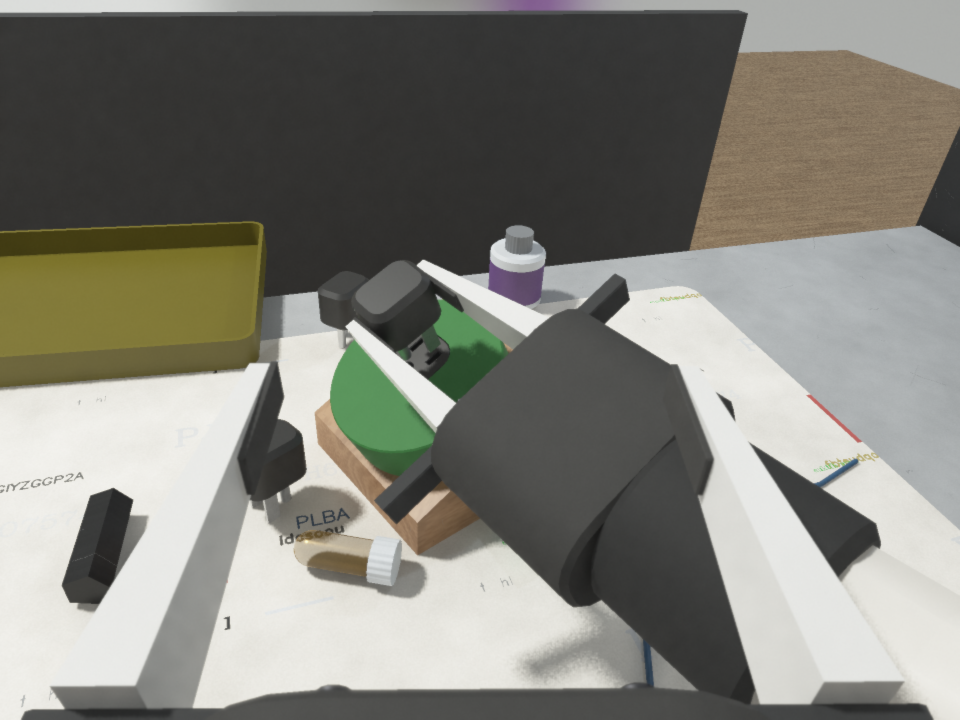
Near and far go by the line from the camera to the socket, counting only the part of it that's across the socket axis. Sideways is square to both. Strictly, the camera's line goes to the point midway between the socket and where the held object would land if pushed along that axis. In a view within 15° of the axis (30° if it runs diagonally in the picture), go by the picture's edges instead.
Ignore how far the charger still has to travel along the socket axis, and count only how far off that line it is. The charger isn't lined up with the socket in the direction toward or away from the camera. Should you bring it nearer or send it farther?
Farther
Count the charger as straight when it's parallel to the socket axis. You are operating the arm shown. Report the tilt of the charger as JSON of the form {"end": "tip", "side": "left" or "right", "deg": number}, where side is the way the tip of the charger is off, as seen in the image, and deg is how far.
{"end": "tip", "side": "left", "deg": 4.3}
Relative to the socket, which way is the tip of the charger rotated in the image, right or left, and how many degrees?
Left, 4.3 degrees
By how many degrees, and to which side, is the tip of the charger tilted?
4.3° to the left
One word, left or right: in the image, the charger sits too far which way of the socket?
right
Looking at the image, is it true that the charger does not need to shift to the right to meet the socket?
Yes
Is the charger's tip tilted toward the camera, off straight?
No.
